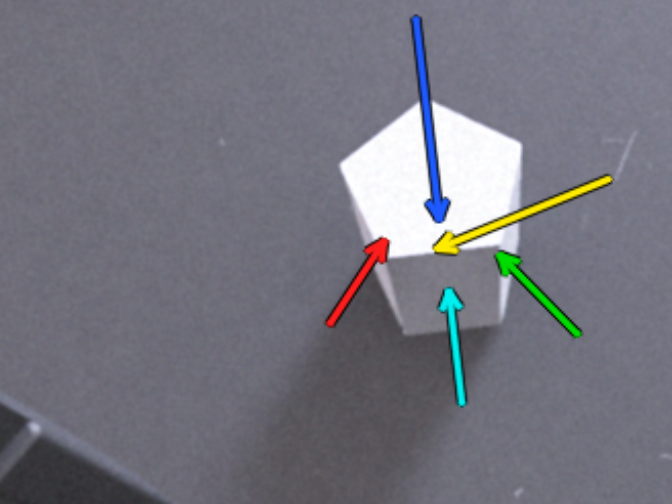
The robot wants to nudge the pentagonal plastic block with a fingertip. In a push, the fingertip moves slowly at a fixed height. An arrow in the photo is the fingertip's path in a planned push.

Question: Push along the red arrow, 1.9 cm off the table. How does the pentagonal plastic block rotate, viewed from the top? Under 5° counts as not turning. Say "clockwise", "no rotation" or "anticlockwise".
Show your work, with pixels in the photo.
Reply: The push goes from (330, 323) to (384, 241).
In the photo, it goes mostly up.
The center of mass is at (440, 229). Projected to the push's height, it's at (441, 235).
The push's line passes left of the center of mass.
Pushing up, left of the center of mass, turns it clockwise.
Answer: clockwise
